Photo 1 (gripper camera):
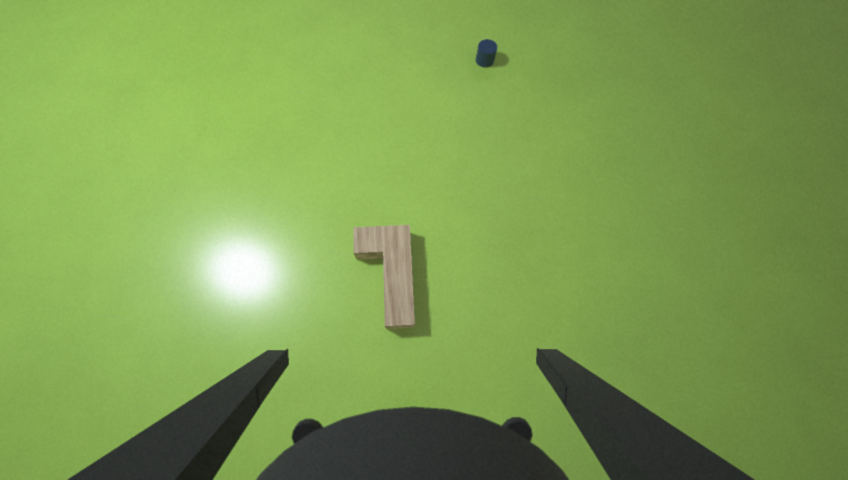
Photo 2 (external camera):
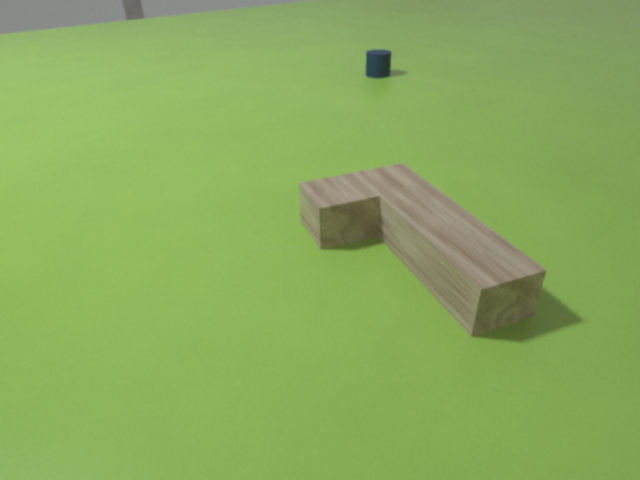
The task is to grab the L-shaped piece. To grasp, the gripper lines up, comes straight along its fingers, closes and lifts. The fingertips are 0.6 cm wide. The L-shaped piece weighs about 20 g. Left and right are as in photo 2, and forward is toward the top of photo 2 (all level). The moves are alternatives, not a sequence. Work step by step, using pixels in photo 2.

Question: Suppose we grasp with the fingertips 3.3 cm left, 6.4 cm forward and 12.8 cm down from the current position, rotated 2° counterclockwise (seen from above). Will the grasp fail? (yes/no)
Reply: Open fingertips: (297, 252) and (530, 199)
Their height above the table: 0.9 cm
Way in: clear.
The fingers overlap it by 1.0 cm from their tips.
Width at the pads: 2.0 cm
Once gripped, the pads press on it head-on.
Weight: about 20 g
Center of mass: (408, 228)
The pads can hold that.
Answer: no

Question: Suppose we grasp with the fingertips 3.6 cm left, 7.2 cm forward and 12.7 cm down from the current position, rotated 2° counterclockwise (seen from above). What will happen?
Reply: Open fingertips: (289, 237) and (515, 188)
Their height above the table: 0.9 cm
Way in: clear.
The fingers overlap it by 1.0 cm from their tips.
Width at the pads: 2.0 cm
Once gripped, the pads press on it head-on.
Weight: about 20 g
Center of mass: (408, 228)
The pads can hold that.
Answer: It's held firmly, and lifts cleanly.

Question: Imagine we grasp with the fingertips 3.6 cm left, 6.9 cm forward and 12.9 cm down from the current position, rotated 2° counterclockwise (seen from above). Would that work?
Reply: Open fingertips: (290, 246) and (518, 196)
Their height above the table: 0.8 cm
Way in: clear.
The fingers overlap it by 1.2 cm from their tips.
Width at the pads: 2.0 cm
Once gripped, the pads press on it head-on.
Weight: about 20 g
Center of mass: (408, 228)
The pads can hold that.
Answer: Yes.
